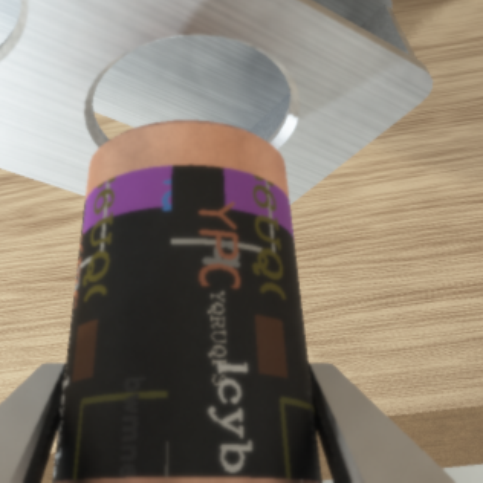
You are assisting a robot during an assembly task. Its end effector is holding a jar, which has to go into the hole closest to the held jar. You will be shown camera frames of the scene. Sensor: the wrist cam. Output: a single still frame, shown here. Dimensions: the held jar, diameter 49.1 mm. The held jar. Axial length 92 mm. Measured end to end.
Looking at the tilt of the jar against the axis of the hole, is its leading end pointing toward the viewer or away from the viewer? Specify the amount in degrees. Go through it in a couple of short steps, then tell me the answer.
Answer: If it were straight, the jar would be seen about 53° from end-on
It's seen about 63° from end-on
Its tail end leans 63 - 53 = 10° away from the viewer, so its leading end points toward the viewer
Final answer: 10° toward

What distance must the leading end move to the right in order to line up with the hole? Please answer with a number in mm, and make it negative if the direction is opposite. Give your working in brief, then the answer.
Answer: Leading end at [187, 165], hole at [192, 116]
Gap along the axis ≈ 15.2 mm
Pushed straight in, it lands at [184, 120]
Its miss has a component of 8.1 px to the left
Scale that way ≈ 3.67 px/mm
Offset = 8.1 / 3.67 = 2.2 mm
Final answer: 2.2

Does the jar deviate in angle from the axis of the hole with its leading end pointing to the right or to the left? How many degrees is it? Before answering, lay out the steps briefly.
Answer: Leading end at [187, 165]
50 mm back along its center line: [187, 396]
If it were straight, that would be at [199, 383]
The difference has a component of 13.2 px to the left
At about 5.16 px/mm, that's 13.2 / 5.16 = 2.6 mm
Its tail end leans asin(2.6 / 50) = 3° that way, so its leading end points to the right
Final answer: 3° right
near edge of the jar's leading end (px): [182, 120]
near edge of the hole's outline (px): [188, 41]
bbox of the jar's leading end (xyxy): [98, 120, 276, 202]
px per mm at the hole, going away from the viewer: 2.5
